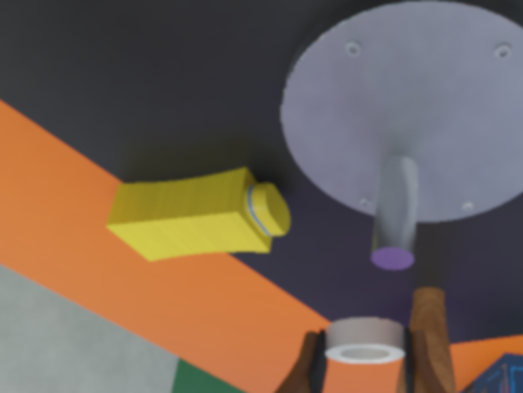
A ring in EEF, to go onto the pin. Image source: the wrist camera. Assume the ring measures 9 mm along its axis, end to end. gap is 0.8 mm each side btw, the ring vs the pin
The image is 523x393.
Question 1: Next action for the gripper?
Tilt the ring's tail end 4° to the left and 6° nearer to the camera, pivoting on its leading end. Move the ring 7.6 mm to the right and 1.9 mm further from the camera. Then slide it straight on.
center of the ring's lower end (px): (365, 329)
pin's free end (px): (392, 258)
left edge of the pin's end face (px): (371, 257)
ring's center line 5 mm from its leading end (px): (365, 343)
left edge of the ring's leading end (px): (326, 329)
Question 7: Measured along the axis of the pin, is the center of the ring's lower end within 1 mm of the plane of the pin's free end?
no
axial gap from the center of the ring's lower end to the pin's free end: 28.7 mm
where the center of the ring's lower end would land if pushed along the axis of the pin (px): (371, 254)
